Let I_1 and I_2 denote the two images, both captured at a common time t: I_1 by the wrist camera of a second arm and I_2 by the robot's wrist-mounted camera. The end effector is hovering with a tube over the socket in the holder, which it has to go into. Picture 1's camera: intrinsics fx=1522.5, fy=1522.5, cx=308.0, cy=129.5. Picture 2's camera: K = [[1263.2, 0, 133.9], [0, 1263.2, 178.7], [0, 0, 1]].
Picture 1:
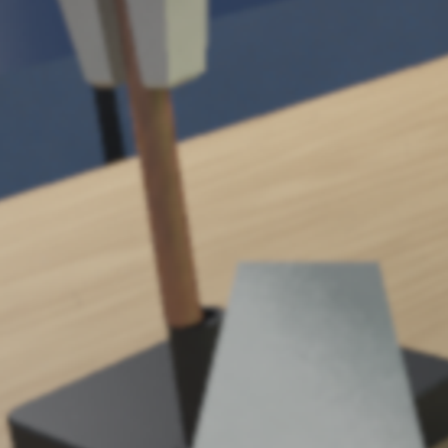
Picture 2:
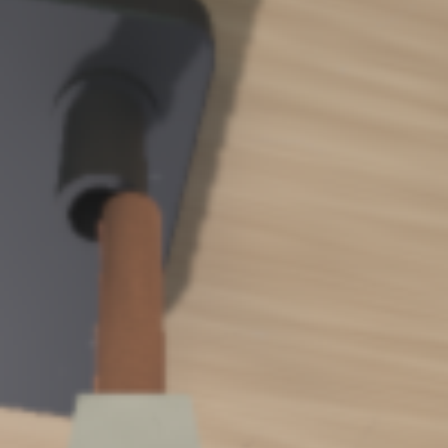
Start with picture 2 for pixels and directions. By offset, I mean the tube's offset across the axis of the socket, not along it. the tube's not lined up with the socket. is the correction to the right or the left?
to the left
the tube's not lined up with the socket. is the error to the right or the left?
to the right
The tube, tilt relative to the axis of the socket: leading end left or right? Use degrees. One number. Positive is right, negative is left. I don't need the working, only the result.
-0.1
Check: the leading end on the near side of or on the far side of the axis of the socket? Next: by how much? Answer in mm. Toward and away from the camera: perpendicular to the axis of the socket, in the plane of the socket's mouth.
0.4 mm to the near side
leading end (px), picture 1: (183, 318)
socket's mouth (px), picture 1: (196, 316)
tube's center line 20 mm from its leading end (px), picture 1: (169, 227)
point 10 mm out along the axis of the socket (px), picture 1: (189, 271)
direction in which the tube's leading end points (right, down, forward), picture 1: [0.12, 0.96, 0.24]
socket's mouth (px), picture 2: (100, 215)
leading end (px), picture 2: (131, 218)
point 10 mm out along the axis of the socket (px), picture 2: (98, 253)
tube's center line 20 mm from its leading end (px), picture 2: (131, 299)
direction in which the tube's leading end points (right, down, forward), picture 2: [0.00, -0.48, 0.88]
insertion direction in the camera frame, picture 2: [0.00, -0.48, 0.88]
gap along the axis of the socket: 1.2 mm
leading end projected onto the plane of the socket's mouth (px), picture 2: (131, 213)
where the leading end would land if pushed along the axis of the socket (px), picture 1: (184, 324)
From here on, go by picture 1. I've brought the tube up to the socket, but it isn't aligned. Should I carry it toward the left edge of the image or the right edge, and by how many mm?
The right edge, 2.7 mm
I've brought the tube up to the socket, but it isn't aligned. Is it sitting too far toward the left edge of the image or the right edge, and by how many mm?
The left edge, 2.7 mm
